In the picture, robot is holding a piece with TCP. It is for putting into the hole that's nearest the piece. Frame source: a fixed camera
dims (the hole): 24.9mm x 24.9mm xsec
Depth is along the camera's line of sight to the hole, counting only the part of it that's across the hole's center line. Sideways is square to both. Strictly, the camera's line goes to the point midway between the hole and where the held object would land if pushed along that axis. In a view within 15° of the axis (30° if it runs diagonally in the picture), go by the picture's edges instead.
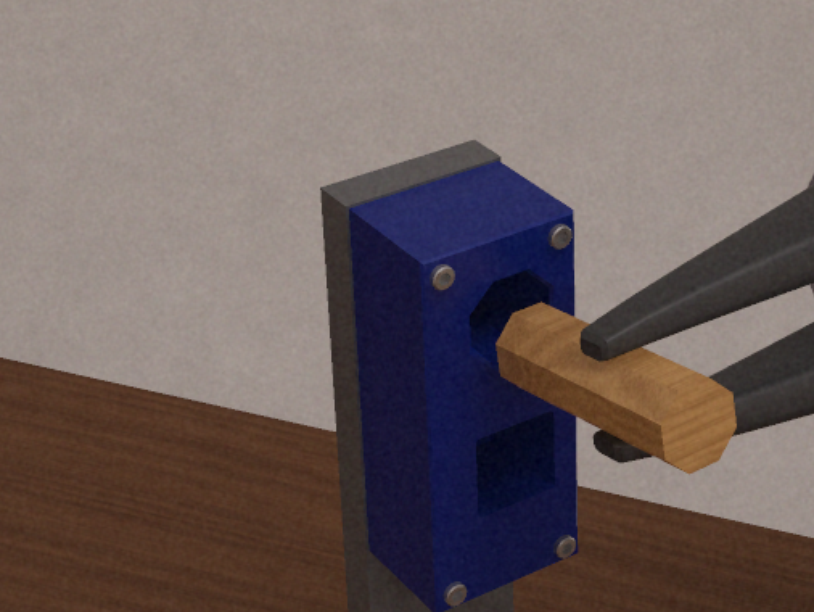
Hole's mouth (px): (512, 319)
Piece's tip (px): (532, 345)
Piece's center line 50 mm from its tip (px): (649, 402)
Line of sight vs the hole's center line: 44°
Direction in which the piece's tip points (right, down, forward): [-0.57, -0.18, 0.80]
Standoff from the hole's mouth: 11 mm
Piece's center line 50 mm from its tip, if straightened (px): (648, 433)
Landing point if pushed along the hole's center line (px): (509, 328)
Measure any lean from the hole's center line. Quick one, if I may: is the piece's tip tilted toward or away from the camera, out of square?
Away
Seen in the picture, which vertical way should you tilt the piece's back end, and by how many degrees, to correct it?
Down, 7°
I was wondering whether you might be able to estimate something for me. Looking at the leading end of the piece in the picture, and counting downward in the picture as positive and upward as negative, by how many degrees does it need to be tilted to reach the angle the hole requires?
-7°
